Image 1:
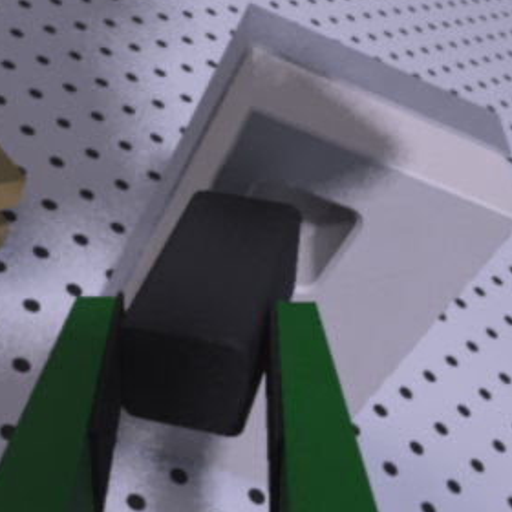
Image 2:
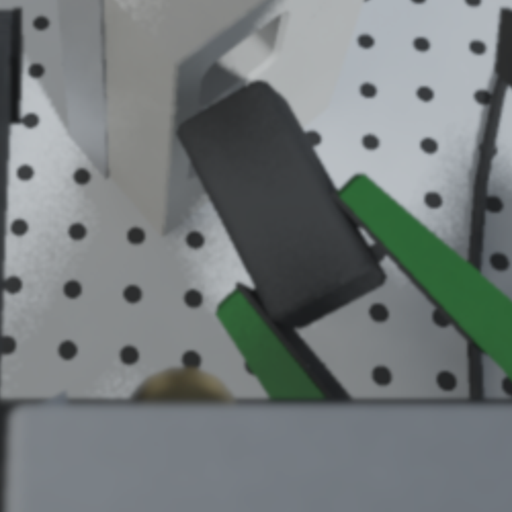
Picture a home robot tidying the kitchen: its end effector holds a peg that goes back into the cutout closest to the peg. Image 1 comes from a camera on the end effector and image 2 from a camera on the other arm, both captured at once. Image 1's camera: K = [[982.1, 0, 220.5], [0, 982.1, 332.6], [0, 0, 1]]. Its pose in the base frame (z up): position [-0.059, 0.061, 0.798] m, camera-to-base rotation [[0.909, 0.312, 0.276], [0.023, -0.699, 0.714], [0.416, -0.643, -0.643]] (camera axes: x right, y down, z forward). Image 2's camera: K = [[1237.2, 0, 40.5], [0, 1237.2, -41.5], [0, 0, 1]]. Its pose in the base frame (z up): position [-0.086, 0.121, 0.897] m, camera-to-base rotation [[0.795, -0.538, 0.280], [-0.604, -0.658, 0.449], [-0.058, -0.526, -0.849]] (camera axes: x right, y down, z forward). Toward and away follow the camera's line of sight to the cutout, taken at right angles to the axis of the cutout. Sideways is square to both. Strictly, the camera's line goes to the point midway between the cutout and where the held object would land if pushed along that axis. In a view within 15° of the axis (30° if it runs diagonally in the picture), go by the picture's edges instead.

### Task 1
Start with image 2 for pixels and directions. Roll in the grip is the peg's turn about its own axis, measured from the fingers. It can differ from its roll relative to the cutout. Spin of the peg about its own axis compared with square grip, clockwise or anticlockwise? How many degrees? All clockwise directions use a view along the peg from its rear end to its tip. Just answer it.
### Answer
1 deg clockwise
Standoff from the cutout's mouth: 5.4 mm
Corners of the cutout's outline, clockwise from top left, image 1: (262, 178), (363, 218), (310, 293), (214, 258)
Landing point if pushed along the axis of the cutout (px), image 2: (208, 89)
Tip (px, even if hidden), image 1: (245, 242)

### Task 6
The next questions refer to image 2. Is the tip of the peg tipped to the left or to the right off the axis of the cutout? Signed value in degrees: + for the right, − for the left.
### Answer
14

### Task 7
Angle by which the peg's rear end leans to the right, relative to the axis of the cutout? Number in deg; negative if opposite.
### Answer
-14
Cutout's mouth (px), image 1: (287, 238)
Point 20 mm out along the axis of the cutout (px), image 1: (291, 328)
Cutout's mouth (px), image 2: (242, 64)

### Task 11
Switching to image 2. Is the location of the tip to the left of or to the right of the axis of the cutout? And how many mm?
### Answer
6.8 mm left

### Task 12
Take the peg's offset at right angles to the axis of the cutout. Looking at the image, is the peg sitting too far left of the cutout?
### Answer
Yes
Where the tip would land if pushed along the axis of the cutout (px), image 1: (245, 219)
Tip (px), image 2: (230, 113)

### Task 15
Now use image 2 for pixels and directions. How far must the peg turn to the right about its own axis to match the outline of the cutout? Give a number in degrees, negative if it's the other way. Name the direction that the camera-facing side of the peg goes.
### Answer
24
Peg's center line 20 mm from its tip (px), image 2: (290, 224)
